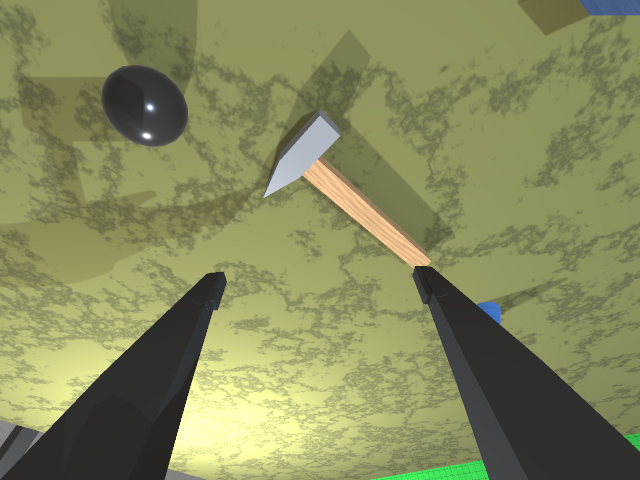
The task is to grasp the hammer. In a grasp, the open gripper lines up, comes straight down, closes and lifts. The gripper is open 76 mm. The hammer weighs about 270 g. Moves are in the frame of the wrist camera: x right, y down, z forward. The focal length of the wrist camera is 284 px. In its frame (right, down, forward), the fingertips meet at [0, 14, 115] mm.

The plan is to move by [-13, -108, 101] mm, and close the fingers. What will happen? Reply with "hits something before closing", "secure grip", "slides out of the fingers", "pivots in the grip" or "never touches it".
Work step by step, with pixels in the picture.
Open fingertips: [252, 116] and [351, 114]
Their height above the table: 10 mm
Way in: clear.
The fingers overlap it by 11 mm from their tips.
They meet a corner or a slope.
That's too steep for friction to hold.
Answer: slides out of the fingers
